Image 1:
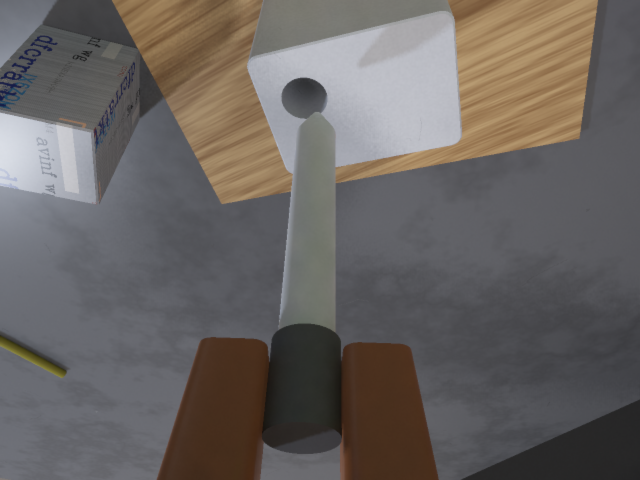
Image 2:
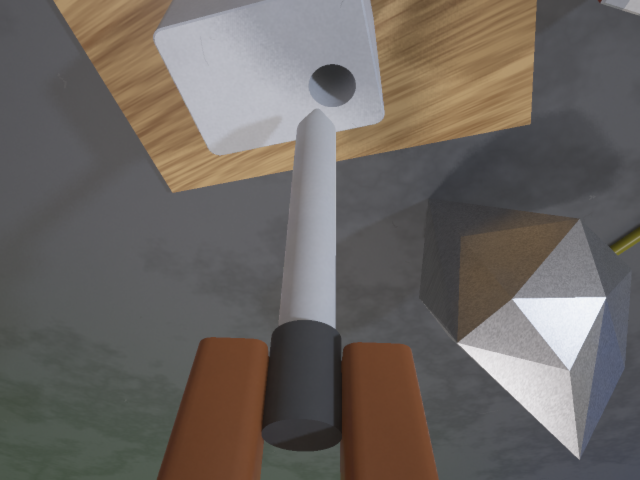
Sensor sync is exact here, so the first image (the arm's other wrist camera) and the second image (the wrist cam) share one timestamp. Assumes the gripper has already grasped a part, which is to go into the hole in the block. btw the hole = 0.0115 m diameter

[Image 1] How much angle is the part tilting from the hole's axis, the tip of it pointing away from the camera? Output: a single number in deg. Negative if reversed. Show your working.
If it were straight, the part would be seen about 33° from end-on
It's seen about 33° from end-on
Its rear end leans 33 - 33 = 0°
Final answer: 0

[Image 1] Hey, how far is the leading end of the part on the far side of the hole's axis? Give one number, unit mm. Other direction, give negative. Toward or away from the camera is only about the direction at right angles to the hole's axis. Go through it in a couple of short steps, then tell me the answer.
Image 1: tip at (317, 115), hole at (304, 98)
Image 2: tip at (317, 112), hole at (332, 86)
Let g be the gap along the axis, d the offset away from image 1's camera, and s the offset to the right in image 1
s ≈ 3.3 mm
In image 1 it looks 3.5 mm out along the axis: 0.52 g + 0.86 d - 0.02 s = 3.5
In image 2 it looks 5.8 mm out along the axis: 0.5 g - 0.87 d - 0.07 s = 5.8
Solving: g = 9.4 mm, d = -1.5 mm
Final answer: -1.5
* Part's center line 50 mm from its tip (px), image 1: (309, 285)
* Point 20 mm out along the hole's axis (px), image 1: (300, 147)
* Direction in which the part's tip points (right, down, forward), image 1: [0.02, -0.73, 0.69]
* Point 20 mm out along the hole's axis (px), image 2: (331, 134)
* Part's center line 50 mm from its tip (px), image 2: (309, 281)
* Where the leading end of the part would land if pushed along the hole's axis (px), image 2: (318, 91)
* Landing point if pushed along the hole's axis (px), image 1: (318, 94)

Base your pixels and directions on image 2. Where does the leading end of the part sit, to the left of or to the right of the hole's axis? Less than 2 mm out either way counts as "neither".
Left

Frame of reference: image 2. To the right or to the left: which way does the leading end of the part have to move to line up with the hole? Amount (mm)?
Right, 3.4 mm
